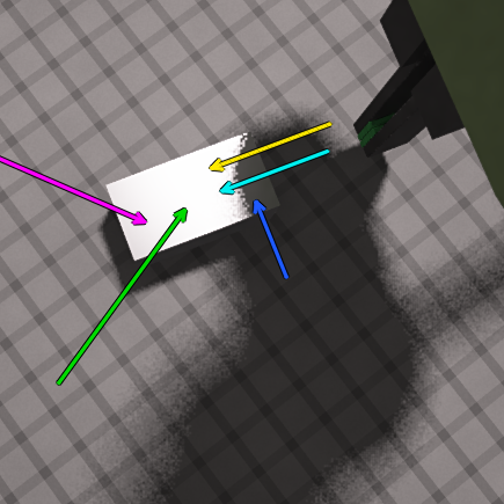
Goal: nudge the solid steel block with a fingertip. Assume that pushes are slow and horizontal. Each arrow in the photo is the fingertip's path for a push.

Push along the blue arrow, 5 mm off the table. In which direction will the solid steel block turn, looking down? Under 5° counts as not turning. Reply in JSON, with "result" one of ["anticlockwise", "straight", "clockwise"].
{"result": "anticlockwise"}
